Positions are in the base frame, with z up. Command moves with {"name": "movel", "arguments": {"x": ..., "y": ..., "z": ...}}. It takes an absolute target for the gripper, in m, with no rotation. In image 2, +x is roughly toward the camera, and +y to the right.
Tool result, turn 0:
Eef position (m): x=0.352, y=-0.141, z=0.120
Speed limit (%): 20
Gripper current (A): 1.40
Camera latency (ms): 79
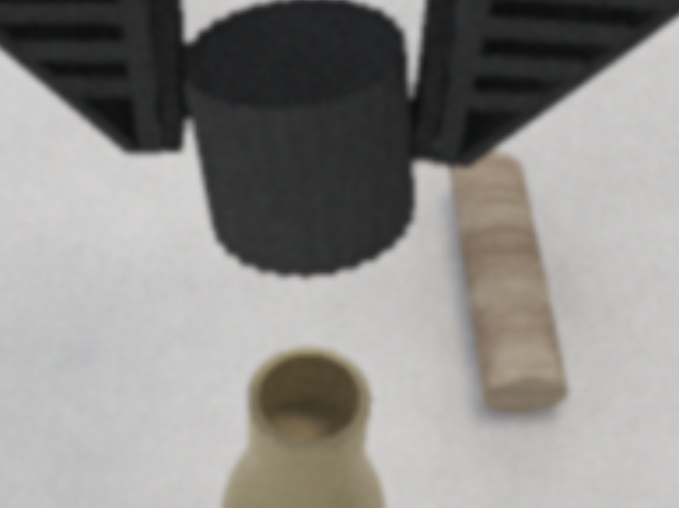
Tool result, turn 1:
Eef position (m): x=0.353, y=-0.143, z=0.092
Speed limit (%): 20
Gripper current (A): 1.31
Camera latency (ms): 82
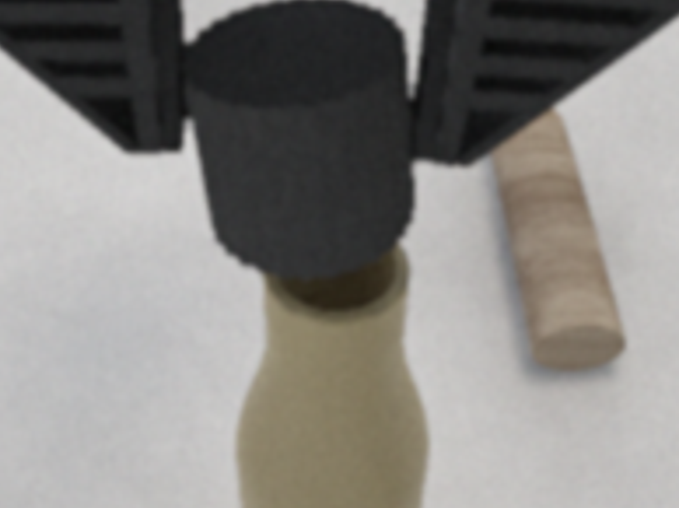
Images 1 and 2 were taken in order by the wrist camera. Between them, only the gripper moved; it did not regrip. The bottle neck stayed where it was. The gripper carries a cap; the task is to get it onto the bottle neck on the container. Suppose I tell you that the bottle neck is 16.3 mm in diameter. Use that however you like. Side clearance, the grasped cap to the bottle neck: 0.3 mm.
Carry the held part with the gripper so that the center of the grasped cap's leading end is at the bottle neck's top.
{"name": "movel", "arguments": {"x": 0.353, "y": -0.141, "z": 0.084}}
